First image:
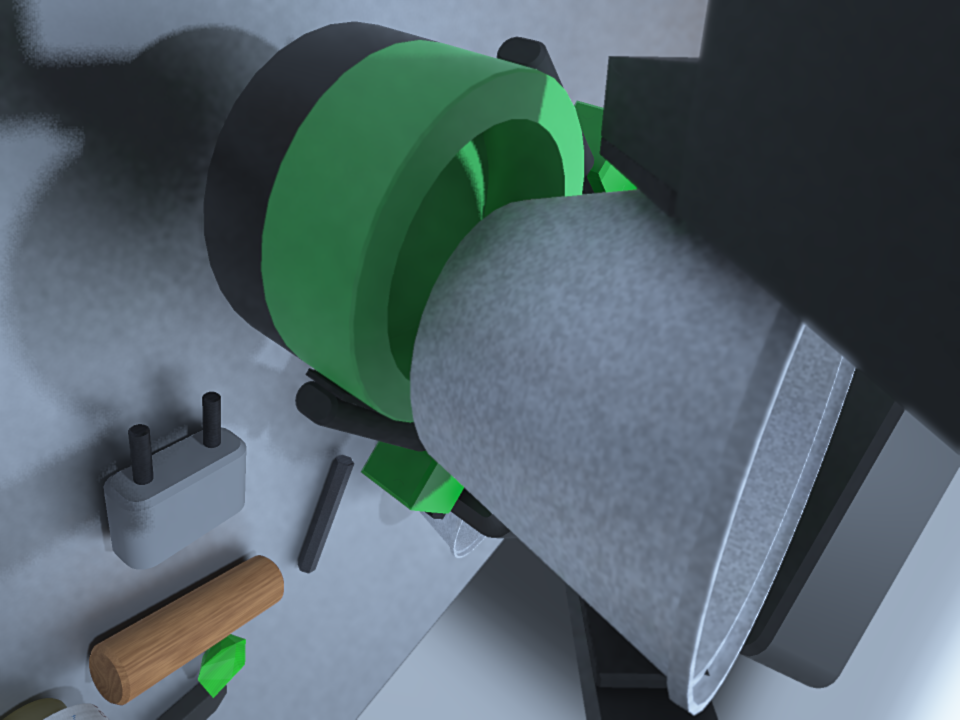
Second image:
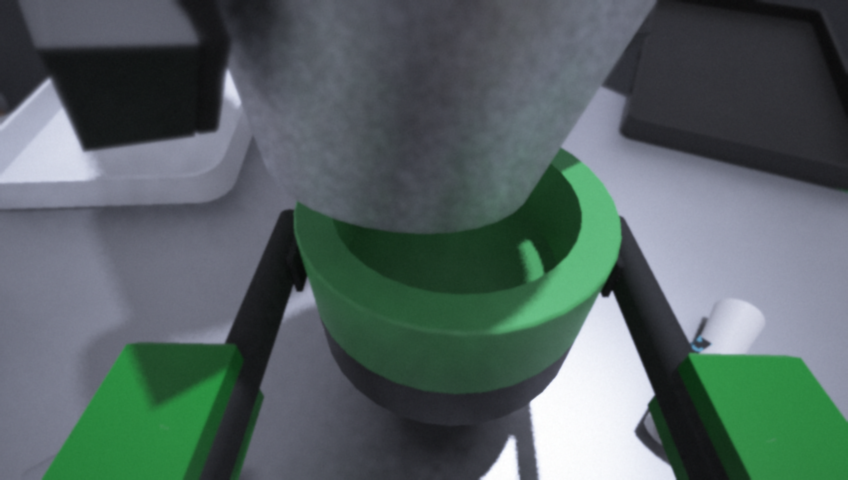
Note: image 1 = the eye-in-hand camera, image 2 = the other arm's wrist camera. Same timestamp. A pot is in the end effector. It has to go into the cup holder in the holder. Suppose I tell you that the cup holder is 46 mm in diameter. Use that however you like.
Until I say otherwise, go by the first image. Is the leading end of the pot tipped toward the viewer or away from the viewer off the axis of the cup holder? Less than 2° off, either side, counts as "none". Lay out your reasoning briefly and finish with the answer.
If it were straight, the pot would be seen about 65° from end-on
It's seen about 58° from end-on
Its rear end leans 65 - 58 = 7° toward the viewer, so its leading end points away from the viewer
Answer: Away

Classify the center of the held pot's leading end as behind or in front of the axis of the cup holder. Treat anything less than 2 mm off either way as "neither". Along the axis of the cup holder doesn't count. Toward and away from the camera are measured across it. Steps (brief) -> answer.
The first image: leading end at [507, 341], cup holder at [487, 264]
The second image: leading end at [402, 155], cup holder at [455, 196]
Let g be the gap along the axis, d the offset away from the first image's camera, and s the offset downward in the first image
s ≈ 9.6 mm
In the first image it looks 8.1 mm out along the axis: 0.87 g + 0.49 d - 0.03 s = 8.1
In the second image it looks 6.2 mm out along the axis: 0.78 g - 0.61 d - 0.14 s = 6.2
Solving: g = 9.7 mm, d = 0.0 mm
Answer: neither

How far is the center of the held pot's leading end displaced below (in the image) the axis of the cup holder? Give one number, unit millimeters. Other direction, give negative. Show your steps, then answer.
Leading end at [507, 341], cup holder at [487, 264]
Gap along the axis ≈ 9.6 mm
Pushed straight in, it lands at [460, 316]
Its miss has a component of 58.6 px toward the bottom of the picture
Scale that way ≈ 6.11 px/mm
Offset = 58.6 / 6.11 = 9.6 mm
Answer: 9.6

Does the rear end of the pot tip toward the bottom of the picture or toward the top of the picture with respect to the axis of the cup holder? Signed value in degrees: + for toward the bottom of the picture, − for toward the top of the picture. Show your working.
Leading end at [507, 341]
30 mm back along its center line: [691, 404]
If it were straight, that would be at [683, 435]
The difference has a component of 31.6 px toward the top of the picture
At about 7.47 px/mm, that's 31.6 / 7.47 = 4.2 mm
Its rear end leans asin(4.2 / 30) = 8° that way, so its leading end points toward the bottom of the picture
Answer: -8
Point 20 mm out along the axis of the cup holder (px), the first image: [592, 313]
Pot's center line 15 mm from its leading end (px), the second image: [413, 62]
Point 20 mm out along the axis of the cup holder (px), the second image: [463, 93]
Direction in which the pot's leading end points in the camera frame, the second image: [-0.13, 0.79, 0.60]
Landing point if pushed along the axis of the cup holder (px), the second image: [404, 199]

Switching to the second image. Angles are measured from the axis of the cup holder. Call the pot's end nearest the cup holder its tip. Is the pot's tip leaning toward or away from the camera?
It's leaning toward the camera.
